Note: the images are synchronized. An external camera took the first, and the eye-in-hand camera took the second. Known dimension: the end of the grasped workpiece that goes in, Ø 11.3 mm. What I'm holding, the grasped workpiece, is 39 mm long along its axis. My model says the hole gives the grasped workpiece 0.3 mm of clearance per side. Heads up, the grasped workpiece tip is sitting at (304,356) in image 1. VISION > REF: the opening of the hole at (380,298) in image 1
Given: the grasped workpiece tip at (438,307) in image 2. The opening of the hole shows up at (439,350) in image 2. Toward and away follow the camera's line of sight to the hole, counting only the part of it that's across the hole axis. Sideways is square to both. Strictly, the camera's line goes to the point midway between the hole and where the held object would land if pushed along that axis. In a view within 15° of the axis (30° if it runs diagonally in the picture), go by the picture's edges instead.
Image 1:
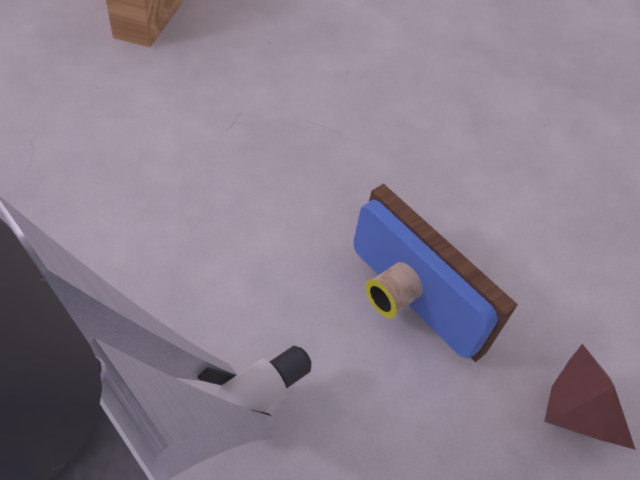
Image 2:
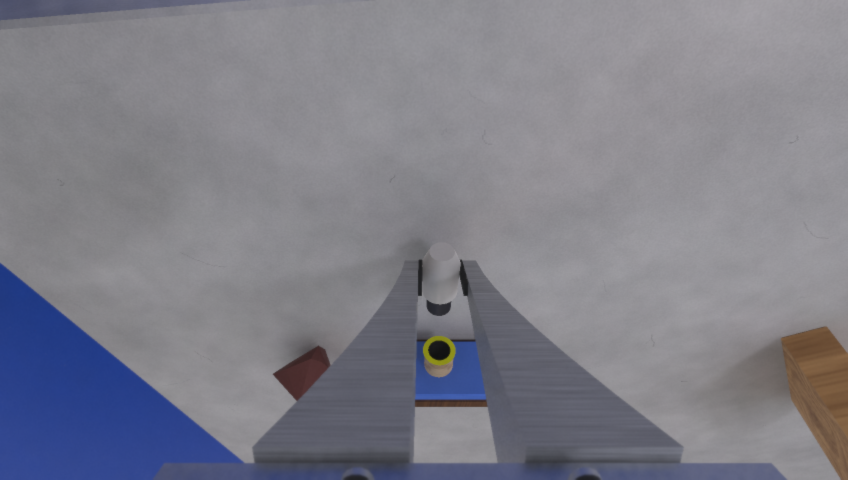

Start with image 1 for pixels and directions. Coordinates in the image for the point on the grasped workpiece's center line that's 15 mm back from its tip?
(271,379)
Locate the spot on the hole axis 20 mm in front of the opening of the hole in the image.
(341,326)
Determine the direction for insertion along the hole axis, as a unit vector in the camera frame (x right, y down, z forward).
[0.77, -0.47, 0.43]
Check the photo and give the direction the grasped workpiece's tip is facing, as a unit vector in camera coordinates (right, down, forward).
[0.78, -0.46, 0.43]
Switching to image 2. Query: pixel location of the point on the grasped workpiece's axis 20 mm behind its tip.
(440,281)
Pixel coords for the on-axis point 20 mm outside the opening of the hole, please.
(440,329)
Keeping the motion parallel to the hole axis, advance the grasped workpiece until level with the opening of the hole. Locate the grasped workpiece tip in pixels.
(436,350)
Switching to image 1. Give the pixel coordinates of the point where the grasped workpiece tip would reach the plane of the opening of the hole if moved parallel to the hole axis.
(383,301)
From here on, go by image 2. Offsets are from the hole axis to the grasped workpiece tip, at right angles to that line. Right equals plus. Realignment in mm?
1.5 mm
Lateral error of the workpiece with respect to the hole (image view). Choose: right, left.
Left
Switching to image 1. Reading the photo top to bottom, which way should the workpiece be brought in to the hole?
Toward the top
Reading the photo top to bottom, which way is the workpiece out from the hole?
Toward the bottom
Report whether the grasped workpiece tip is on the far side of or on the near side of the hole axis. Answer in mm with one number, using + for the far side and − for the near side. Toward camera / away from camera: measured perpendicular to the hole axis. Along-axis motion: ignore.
-0.4
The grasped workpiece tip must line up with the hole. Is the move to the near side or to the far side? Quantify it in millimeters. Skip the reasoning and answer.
0.4 mm to the far side
